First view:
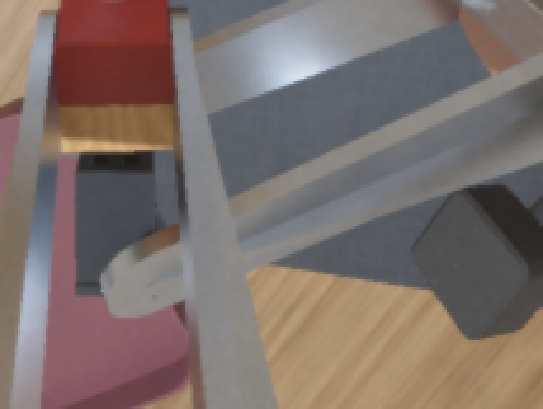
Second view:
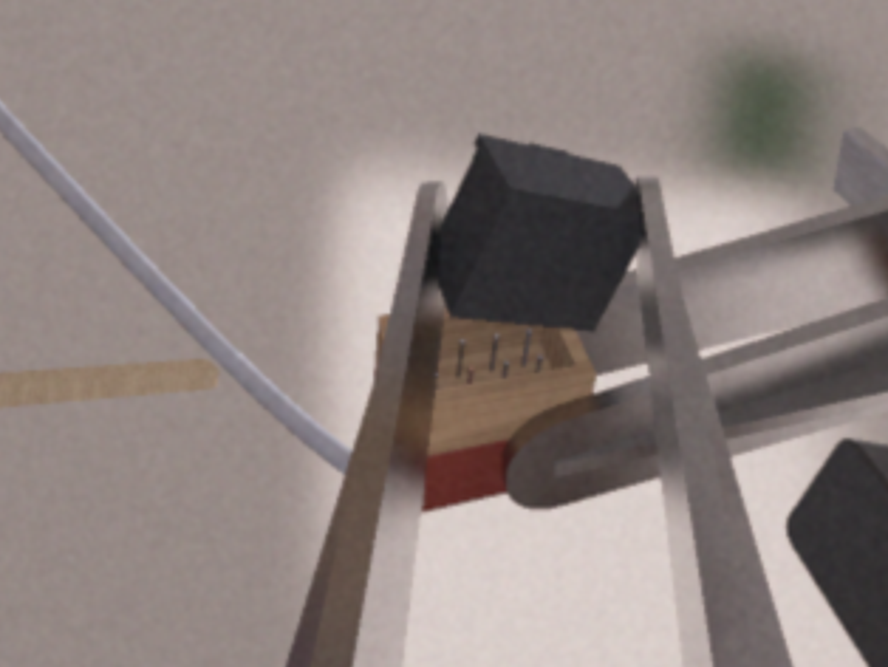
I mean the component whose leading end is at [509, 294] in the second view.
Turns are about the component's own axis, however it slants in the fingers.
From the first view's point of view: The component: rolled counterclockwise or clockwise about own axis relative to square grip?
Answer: Clockwise
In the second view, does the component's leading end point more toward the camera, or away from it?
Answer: Away
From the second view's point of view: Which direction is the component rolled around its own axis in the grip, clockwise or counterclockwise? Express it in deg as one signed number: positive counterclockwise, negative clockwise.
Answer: 25
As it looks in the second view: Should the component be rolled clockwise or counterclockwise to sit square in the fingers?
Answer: Clockwise
